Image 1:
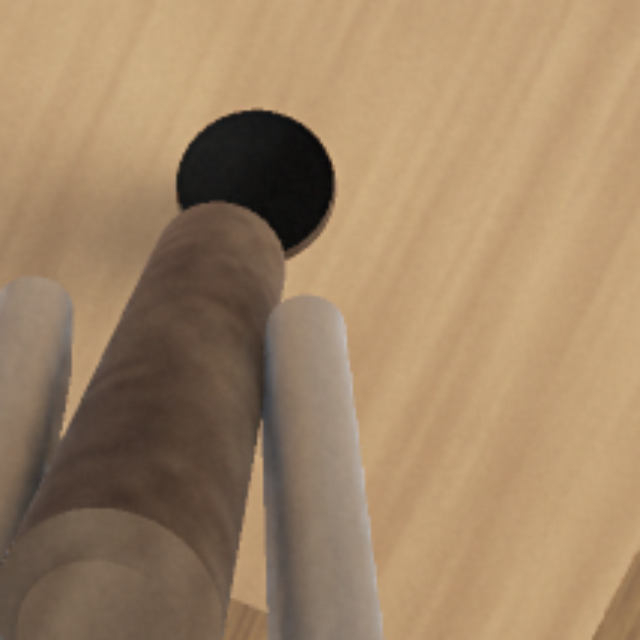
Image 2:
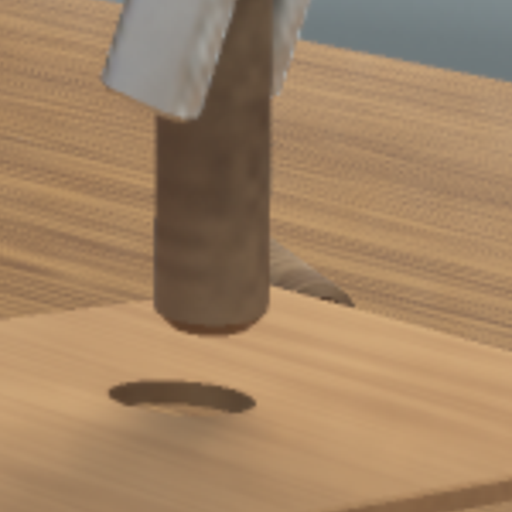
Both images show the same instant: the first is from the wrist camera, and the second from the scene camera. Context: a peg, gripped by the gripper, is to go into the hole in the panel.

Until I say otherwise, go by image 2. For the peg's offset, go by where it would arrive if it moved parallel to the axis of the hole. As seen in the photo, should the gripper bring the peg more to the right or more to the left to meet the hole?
It should bring it more to the left.
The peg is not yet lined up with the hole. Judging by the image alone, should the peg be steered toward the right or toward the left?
Toward the left
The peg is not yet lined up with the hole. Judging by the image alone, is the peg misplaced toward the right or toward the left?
Toward the right
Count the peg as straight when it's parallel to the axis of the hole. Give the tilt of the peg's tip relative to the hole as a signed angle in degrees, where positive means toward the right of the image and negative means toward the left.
+3°
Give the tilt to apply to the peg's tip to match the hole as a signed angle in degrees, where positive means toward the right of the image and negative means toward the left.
-3°
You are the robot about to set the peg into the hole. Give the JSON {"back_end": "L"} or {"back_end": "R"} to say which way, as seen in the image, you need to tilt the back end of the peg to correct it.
{"back_end": "R"}
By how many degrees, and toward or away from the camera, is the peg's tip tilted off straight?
6 degrees, away from the camera.
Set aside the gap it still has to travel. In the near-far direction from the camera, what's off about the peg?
It's too near the camera.
